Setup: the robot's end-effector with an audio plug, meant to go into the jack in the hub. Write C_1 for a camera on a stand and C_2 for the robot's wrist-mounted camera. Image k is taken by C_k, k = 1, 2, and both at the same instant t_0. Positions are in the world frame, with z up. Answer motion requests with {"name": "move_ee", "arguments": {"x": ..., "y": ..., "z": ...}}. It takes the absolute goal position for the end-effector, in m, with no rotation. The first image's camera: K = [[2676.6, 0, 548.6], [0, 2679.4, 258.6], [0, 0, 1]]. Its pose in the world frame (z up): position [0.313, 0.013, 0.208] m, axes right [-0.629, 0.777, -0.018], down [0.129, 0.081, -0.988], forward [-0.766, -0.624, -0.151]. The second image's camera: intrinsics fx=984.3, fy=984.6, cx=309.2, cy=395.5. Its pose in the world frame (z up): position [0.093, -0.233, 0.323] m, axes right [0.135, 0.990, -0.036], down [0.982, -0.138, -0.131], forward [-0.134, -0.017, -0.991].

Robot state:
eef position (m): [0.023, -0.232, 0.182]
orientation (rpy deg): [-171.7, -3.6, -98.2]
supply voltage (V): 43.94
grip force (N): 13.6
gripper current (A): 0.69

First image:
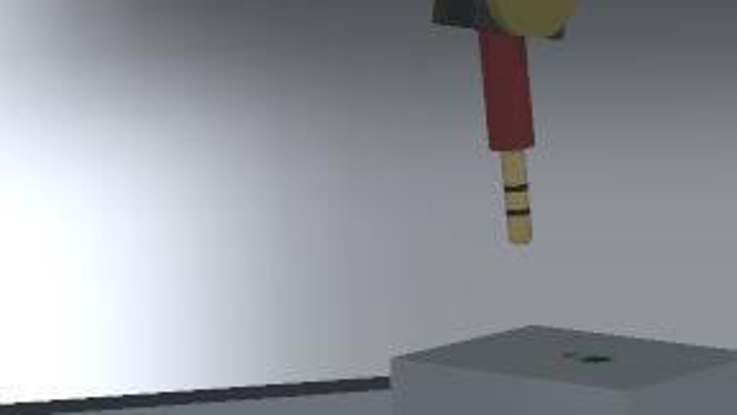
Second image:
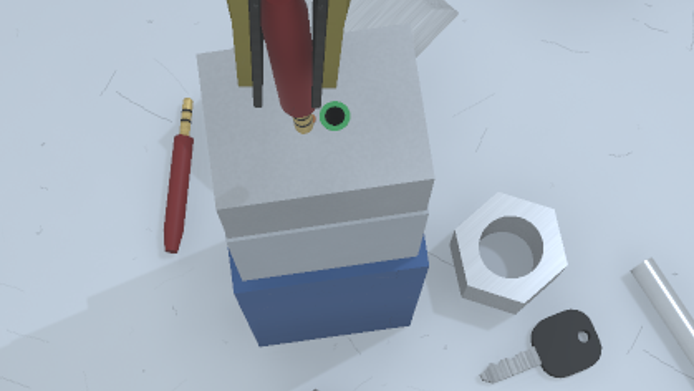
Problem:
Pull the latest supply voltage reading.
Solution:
43.94 V
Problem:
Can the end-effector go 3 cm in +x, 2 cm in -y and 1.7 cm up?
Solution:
{"name": "move_ee", "arguments": {"x": 0.053, "y": -0.252, "z": 0.199}}
